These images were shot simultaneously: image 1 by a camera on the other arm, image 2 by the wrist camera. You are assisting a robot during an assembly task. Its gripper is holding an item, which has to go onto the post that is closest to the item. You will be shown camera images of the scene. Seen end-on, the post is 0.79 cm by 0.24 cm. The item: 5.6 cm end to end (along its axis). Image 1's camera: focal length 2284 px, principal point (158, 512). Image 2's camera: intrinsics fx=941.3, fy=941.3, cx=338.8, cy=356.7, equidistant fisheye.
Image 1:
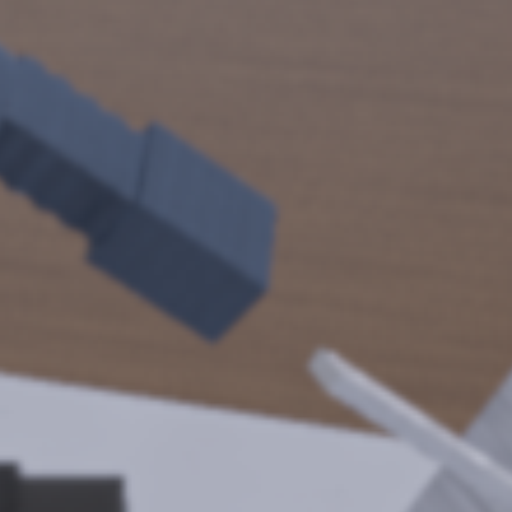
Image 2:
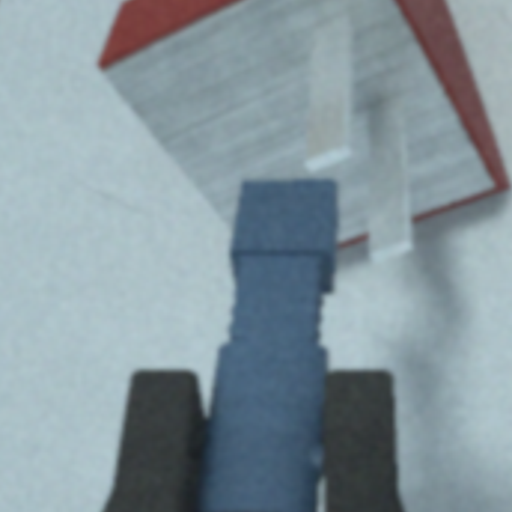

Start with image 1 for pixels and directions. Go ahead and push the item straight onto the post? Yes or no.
No. Swing the item's back end 2.1° to the near side, pivoting on its leading end. Roll it 25.2° counterclockwise, as seen from its back end. Move the item 3 mm toward the bottom of the picture and 4 mm to the near side. Then slide it straight on.
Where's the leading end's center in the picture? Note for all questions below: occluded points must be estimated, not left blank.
(246, 274)
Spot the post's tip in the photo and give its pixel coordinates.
(325, 369)
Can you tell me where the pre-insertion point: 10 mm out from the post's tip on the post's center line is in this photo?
(245, 316)
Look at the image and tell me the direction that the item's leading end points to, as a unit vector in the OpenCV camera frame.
[0.80, 0.49, 0.34]
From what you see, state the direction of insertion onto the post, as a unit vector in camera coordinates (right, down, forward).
[0.79, 0.48, 0.38]
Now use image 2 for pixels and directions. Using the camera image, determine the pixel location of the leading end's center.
(291, 200)
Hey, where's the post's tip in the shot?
(328, 158)
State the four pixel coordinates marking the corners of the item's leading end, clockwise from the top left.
(241, 178), (337, 177), (339, 221), (247, 221)
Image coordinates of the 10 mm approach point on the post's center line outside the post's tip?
(326, 199)
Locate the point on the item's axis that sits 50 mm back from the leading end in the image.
(258, 483)
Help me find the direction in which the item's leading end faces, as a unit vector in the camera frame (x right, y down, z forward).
[0.05, -0.79, 0.62]
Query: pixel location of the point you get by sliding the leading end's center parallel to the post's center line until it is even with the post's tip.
(294, 156)
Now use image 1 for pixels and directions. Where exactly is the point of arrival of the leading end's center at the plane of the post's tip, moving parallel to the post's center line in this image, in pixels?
(329, 330)
